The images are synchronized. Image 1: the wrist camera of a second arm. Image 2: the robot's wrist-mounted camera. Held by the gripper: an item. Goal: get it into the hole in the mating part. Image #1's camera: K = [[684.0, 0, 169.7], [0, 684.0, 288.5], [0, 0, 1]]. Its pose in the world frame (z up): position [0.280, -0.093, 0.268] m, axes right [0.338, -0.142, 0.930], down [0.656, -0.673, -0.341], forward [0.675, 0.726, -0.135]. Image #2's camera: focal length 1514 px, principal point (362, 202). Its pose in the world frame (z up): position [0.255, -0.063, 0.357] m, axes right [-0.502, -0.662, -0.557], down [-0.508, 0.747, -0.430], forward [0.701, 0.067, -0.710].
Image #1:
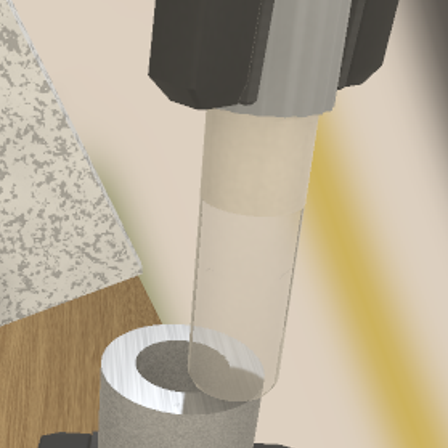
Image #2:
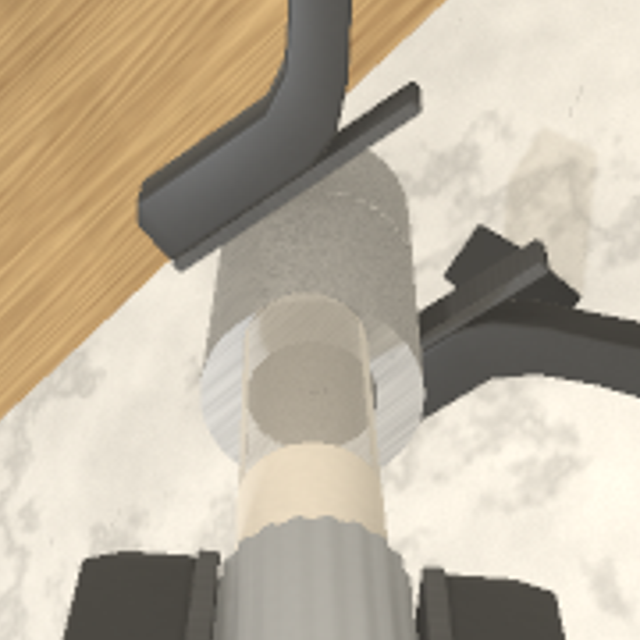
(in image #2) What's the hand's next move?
Swing the item's rear end 2 deg left, pivoting on its tip. Shift the item 1 mm right and 7 mm away from the camera. Then push it straight in.
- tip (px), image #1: (232, 376)
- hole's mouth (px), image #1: (182, 364)
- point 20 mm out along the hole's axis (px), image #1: (198, 214)
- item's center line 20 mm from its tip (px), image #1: (249, 221)
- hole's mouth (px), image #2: (312, 397)
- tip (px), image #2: (305, 340)
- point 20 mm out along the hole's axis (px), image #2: (307, 540)
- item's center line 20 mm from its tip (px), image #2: (309, 479)
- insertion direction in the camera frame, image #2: [-0.01, -0.45, 0.89]
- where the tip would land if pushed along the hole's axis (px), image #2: (305, 333)
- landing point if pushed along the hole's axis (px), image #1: (231, 384)

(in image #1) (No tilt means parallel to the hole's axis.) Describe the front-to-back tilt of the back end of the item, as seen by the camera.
Leaning toward the camera

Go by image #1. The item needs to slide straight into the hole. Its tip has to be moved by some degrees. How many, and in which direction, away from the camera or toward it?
2 degrees, toward the camera.

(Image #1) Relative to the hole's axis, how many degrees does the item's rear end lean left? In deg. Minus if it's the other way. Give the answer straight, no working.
1

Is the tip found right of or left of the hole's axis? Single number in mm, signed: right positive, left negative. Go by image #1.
6
